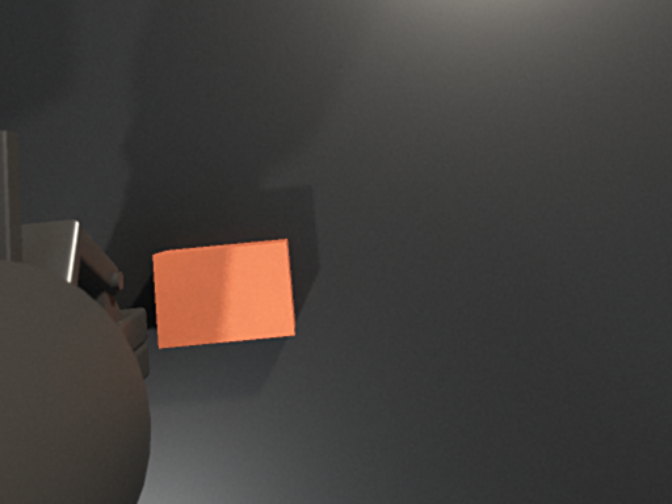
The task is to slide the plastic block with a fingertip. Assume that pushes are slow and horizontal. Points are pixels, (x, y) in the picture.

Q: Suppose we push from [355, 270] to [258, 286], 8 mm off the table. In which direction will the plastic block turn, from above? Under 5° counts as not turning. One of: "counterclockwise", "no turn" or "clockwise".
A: no turn
